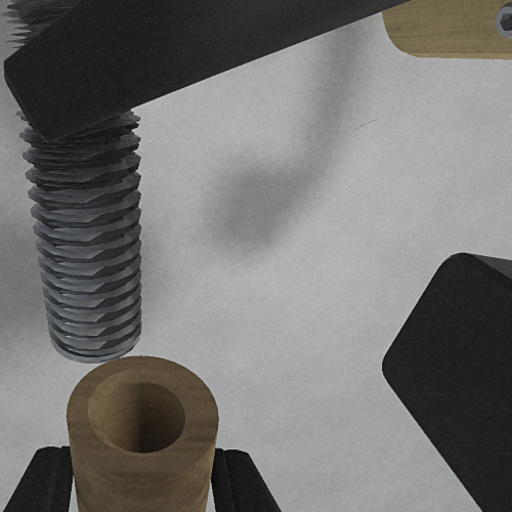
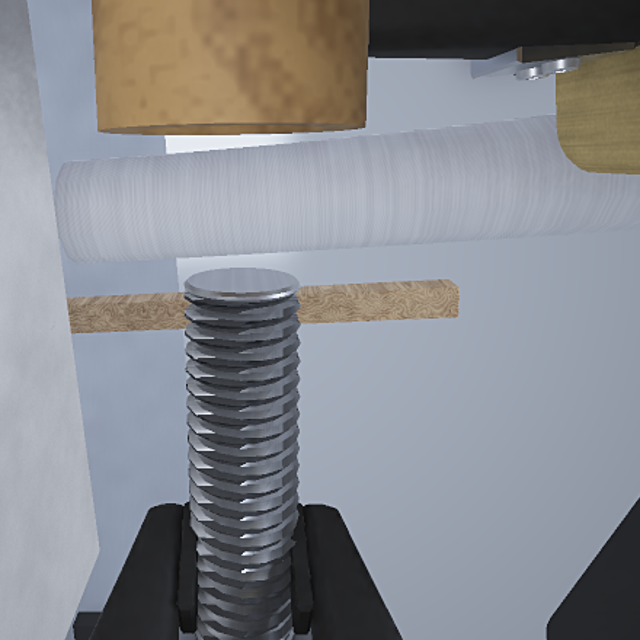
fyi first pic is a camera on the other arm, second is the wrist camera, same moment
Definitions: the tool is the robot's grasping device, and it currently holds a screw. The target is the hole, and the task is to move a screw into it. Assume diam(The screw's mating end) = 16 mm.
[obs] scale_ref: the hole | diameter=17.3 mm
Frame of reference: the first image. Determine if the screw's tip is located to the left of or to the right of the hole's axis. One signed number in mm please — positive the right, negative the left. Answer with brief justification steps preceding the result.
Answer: Tip at (96, 334), hole at (141, 407)
Gap along the axis ≈ 19.1 mm
Pushed straight in, it lands at (101, 411)
Its miss has a component of 40.7 px to the left
Scale that way ≈ 5.09 px/mm
Offset = 40.7 / 5.09 = 8.0 mm
=> -8.0

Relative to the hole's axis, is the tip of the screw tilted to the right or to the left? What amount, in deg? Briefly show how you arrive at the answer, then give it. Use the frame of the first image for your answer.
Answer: Tip at (96, 334)
30 mm back along its center line: (82, 157)
If it were straight, that would be at (85, 157)
The difference has a component of 2.1 px to the left
At about 7.44 px/mm, that's 2.1 / 7.44 = 0.3 mm
Its back end leans asin(0.3 / 30) = 1° that way, so its tip points to the right
=> Right, 1°

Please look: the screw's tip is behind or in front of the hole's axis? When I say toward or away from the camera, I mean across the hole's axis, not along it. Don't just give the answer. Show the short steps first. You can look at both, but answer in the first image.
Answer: The first image: tip at (96, 334), hole at (141, 407)
The second image: tip at (241, 278), hole at (231, 130)
Let g be the gap along the axis, d the offset away from the first image's camera, and s the offset to the right in the first image
s ≈ -8.0 mm
In the first image it looks 11.6 mm out along the axis: 0.66 g + 0.75 d + 0.06 s = 11.6
In the second image it looks 19.4 mm out along the axis: 1.0 g - 0.04 s = 19.4
Solving: g = 19.1 mm, d = -0.7 mm
=> In front
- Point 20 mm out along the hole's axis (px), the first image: (142, 325)
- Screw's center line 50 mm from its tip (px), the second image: (244, 605)
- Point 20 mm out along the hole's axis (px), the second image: (232, 300)
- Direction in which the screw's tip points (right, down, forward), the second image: [-0.01, -0.98, -0.17]
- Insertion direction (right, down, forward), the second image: [-0.01, -0.99, -0.16]
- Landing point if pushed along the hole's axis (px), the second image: (240, 132)

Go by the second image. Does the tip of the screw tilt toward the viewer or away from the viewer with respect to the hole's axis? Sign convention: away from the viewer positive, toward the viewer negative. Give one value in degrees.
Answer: -1

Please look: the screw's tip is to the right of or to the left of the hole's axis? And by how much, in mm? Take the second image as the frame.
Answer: Right, 1.1 mm

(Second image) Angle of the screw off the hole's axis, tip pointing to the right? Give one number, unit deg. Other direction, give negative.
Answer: 0
